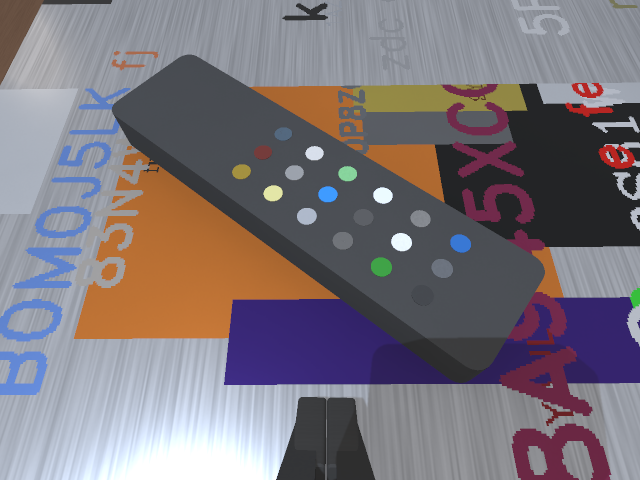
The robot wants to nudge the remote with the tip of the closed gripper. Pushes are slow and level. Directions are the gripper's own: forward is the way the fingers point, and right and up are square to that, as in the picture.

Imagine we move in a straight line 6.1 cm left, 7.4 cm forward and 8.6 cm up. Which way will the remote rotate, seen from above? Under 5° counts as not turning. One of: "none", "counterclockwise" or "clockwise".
clockwise

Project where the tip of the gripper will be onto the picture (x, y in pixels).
[188, 128]

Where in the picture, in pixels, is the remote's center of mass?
[303, 192]
